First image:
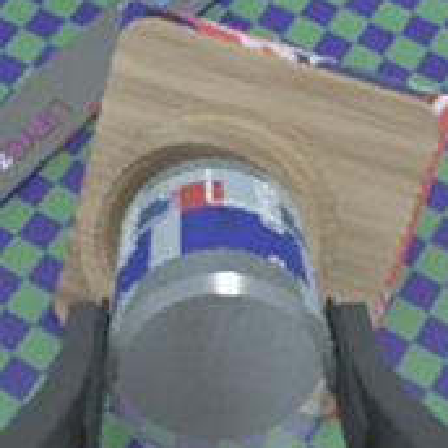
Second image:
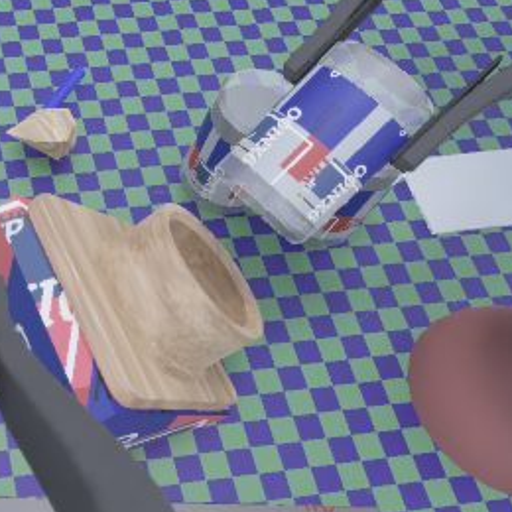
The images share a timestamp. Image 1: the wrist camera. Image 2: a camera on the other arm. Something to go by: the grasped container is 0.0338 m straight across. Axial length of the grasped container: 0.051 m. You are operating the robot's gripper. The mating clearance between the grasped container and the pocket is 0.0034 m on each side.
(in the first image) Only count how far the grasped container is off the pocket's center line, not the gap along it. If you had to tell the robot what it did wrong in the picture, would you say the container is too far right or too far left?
I'd say it's too far right.

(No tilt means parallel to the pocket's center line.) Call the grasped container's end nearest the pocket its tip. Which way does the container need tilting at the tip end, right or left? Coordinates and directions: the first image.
Right

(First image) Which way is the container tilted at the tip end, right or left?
Left

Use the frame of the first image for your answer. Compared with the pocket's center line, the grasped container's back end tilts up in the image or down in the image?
Down

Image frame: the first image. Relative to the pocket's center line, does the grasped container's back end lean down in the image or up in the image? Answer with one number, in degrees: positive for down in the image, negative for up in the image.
10.8

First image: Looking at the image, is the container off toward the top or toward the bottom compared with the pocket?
It's off toward the top of the image.
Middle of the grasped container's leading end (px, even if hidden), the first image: [211, 240]
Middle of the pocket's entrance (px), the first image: [195, 249]
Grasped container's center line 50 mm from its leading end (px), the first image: [220, 382]
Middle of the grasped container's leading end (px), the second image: [253, 209]
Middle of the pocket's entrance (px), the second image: [213, 268]
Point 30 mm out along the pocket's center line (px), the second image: [298, 214]
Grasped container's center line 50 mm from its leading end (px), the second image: [387, 77]
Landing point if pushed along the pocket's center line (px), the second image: [192, 249]
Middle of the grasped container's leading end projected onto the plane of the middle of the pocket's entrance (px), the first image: [232, 216]
